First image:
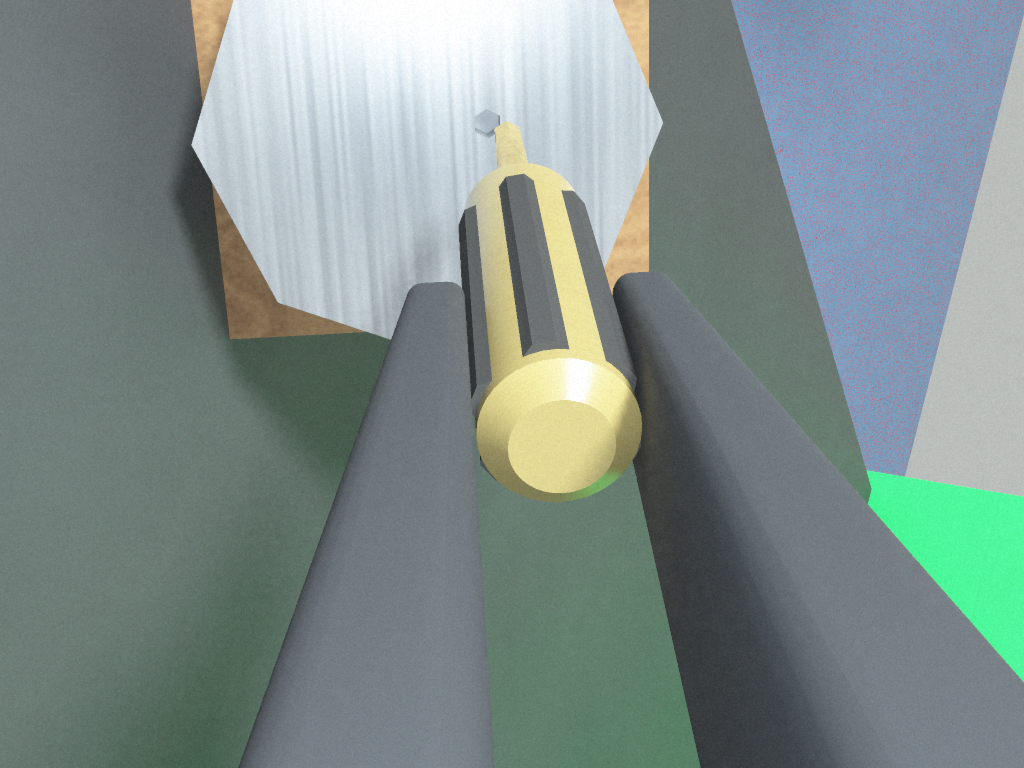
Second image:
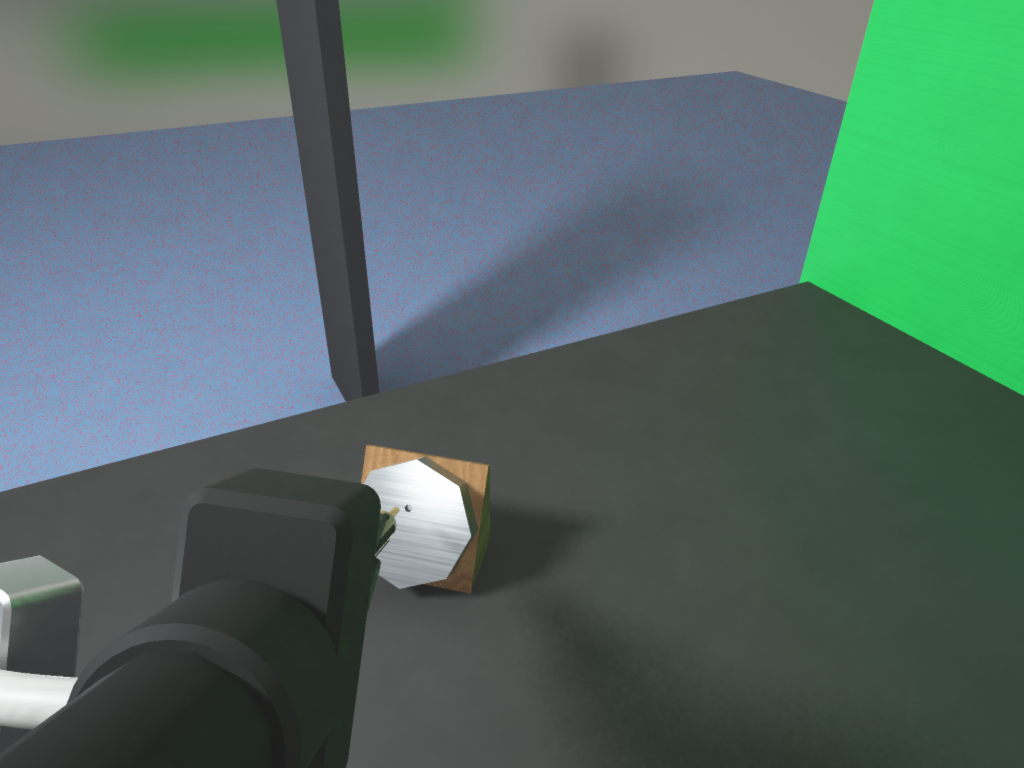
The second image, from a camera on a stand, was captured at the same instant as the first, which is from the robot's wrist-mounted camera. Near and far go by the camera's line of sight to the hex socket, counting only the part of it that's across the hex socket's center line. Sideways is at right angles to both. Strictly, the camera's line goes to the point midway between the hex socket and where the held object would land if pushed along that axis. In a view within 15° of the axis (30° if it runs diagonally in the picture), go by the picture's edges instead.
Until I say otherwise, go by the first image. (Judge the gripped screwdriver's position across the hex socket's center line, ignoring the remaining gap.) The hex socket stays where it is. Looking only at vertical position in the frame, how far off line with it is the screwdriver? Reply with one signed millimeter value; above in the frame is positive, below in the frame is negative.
+1 mm
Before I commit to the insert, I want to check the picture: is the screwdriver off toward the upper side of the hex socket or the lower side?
It's off toward the upper side in the picture.
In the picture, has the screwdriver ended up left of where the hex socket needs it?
No
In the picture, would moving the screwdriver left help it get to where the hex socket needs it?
Yes
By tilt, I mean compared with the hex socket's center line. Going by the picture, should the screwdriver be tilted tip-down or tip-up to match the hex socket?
tip-down
